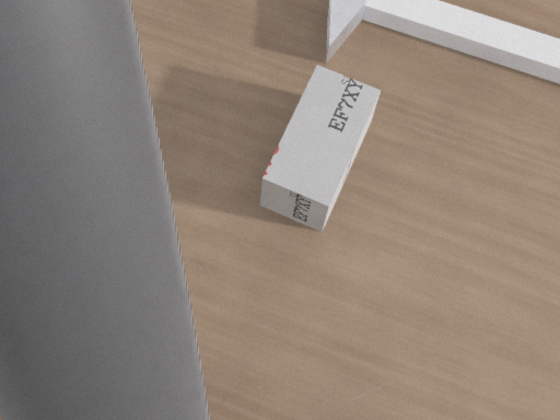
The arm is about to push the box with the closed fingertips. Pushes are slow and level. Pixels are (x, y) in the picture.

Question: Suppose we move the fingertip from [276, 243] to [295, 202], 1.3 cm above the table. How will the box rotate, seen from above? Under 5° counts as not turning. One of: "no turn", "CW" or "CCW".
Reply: no turn

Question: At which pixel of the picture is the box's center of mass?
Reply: [319, 148]

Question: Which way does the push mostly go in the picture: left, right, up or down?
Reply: up
